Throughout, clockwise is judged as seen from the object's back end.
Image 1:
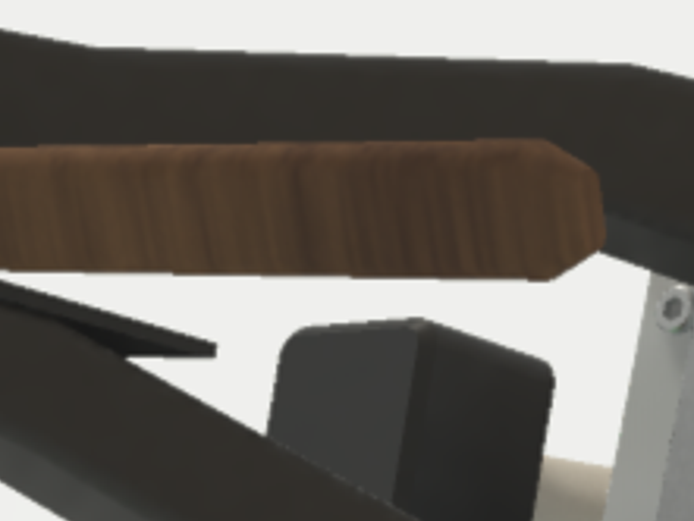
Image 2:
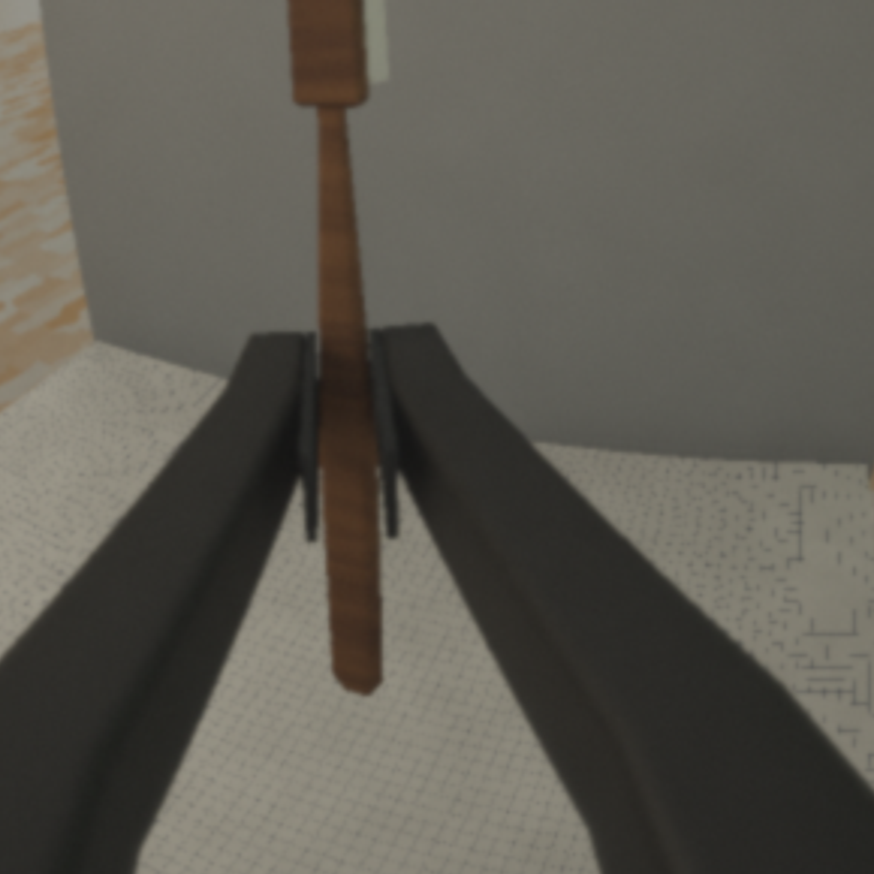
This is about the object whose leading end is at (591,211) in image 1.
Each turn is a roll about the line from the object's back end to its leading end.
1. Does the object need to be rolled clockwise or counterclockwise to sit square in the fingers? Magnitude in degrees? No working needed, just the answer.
counterclockwise, 30°
